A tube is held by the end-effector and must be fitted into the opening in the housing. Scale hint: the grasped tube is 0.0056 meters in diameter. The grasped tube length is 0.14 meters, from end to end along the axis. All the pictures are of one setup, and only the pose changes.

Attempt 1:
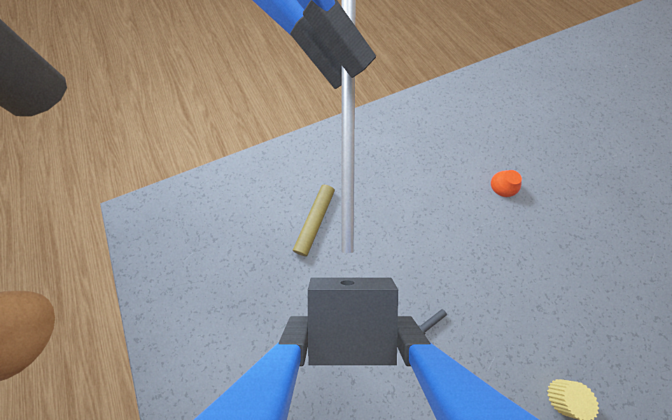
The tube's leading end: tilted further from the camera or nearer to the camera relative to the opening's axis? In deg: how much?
0.0 deg
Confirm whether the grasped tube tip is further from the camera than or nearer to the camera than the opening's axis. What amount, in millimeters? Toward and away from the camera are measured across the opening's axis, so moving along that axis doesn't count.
0.0 mm
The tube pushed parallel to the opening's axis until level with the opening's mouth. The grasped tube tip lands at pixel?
(347, 282)

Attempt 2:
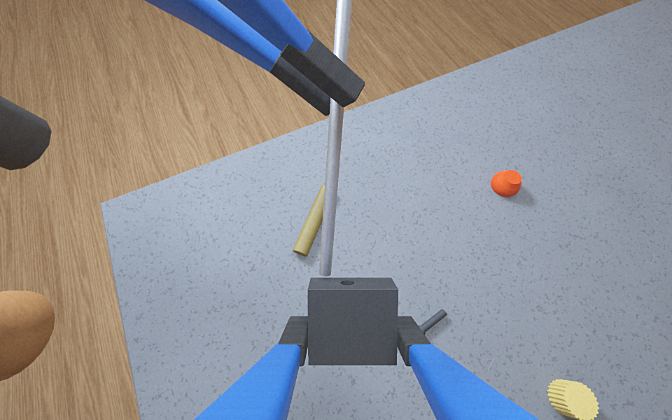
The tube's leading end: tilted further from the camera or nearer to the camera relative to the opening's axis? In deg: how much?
9.0 deg further
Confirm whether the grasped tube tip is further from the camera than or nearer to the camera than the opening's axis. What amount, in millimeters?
5.2 mm further
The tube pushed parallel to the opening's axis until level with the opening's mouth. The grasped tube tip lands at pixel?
(325, 278)

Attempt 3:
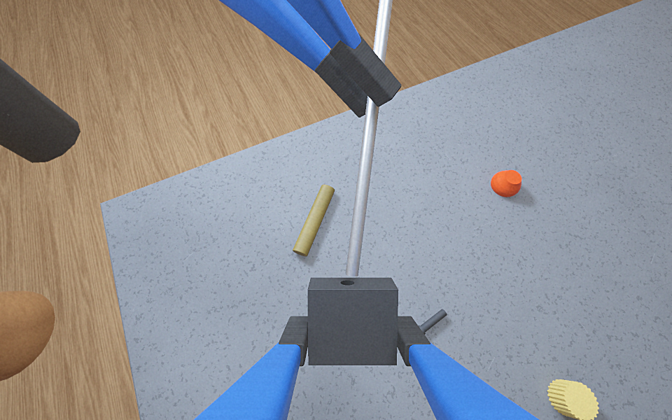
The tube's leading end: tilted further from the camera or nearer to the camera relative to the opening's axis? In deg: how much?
6.4 deg nearer
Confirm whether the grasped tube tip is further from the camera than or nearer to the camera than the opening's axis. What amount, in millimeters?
3.9 mm nearer
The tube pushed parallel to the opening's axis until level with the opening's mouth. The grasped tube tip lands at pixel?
(351, 285)

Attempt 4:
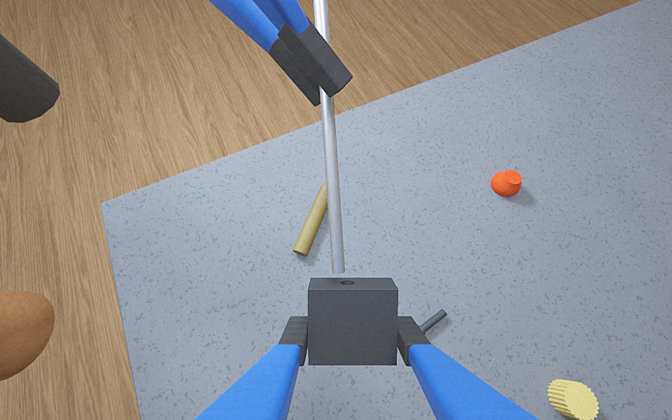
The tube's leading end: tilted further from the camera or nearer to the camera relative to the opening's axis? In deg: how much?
1.7 deg nearer
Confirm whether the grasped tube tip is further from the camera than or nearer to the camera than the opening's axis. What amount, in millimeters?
3.9 mm nearer
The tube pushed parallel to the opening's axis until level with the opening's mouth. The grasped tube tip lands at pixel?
(338, 285)

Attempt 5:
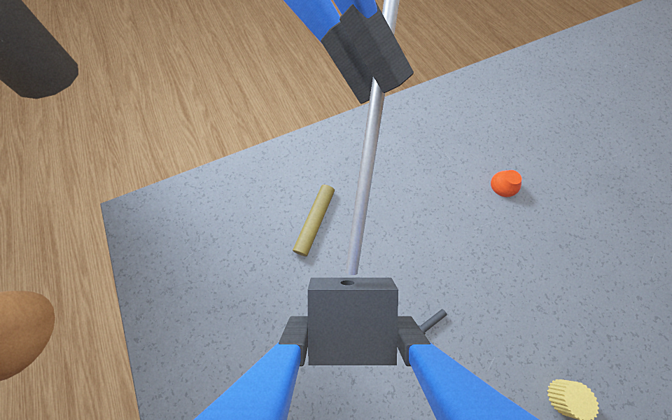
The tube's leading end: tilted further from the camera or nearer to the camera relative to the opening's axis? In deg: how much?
4.4 deg further
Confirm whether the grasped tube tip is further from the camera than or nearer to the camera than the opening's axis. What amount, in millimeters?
3.5 mm nearer
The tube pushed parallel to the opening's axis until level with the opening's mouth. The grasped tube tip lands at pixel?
(351, 285)

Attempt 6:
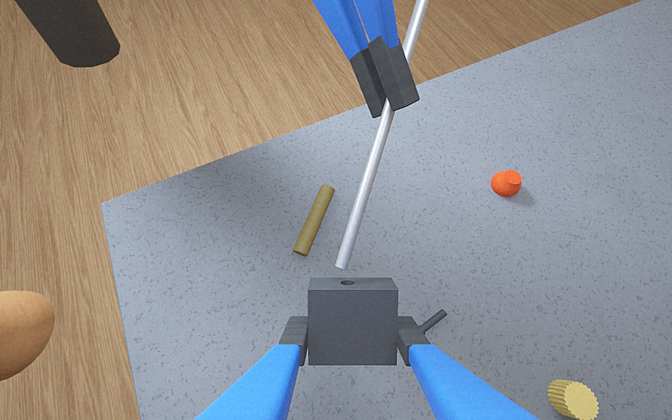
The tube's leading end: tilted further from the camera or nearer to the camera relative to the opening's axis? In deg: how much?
8.9 deg nearer
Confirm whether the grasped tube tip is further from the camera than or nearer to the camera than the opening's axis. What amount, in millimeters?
0.4 mm nearer
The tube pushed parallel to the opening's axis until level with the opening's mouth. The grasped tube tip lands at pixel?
(341, 283)

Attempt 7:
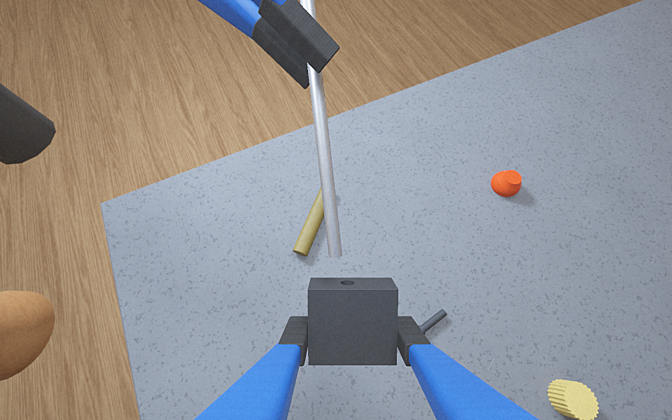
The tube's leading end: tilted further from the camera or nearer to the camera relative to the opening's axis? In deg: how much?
3.3 deg nearer
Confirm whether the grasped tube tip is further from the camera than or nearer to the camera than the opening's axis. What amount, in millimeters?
9.3 mm nearer
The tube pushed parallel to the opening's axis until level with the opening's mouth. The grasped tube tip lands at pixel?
(335, 290)

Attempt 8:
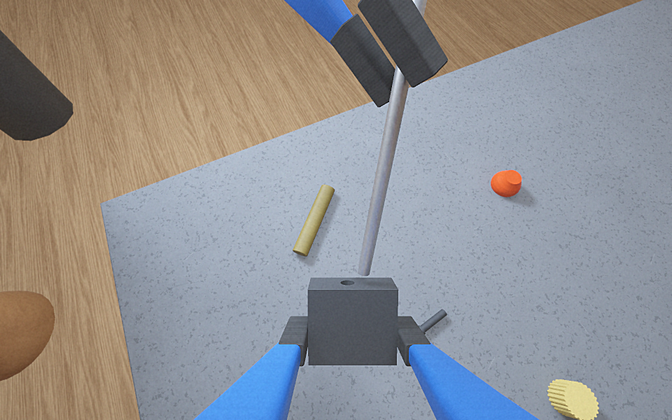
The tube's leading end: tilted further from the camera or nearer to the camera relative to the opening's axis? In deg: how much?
16.1 deg further
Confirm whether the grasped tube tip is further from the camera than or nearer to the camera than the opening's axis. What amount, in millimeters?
0.9 mm nearer
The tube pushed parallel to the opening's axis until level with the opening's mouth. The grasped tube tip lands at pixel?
(363, 283)
